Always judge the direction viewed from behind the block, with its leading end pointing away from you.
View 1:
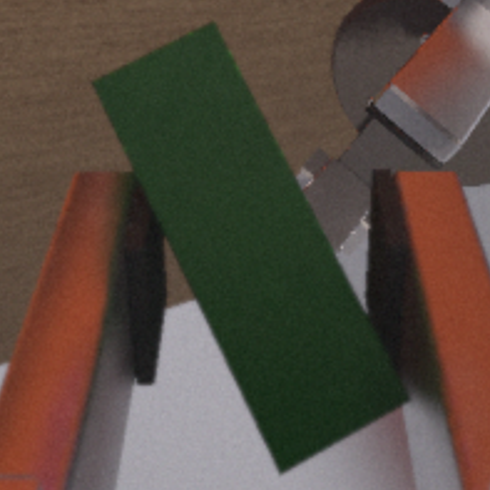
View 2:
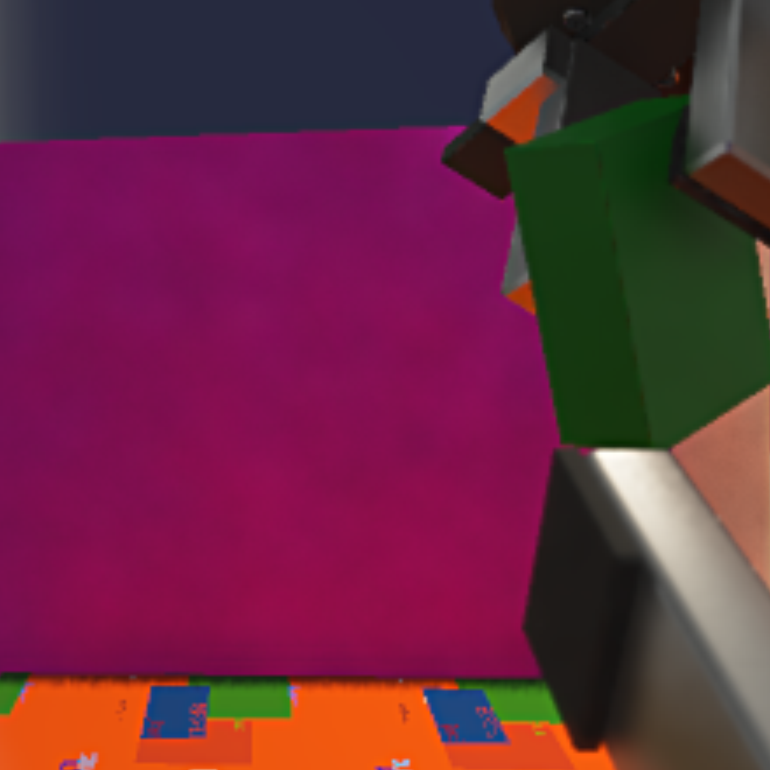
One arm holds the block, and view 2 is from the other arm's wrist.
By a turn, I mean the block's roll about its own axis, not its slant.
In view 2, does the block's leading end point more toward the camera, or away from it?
Toward
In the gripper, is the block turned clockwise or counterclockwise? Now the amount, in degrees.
27 degrees counterclockwise
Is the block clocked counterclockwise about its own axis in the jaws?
Yes
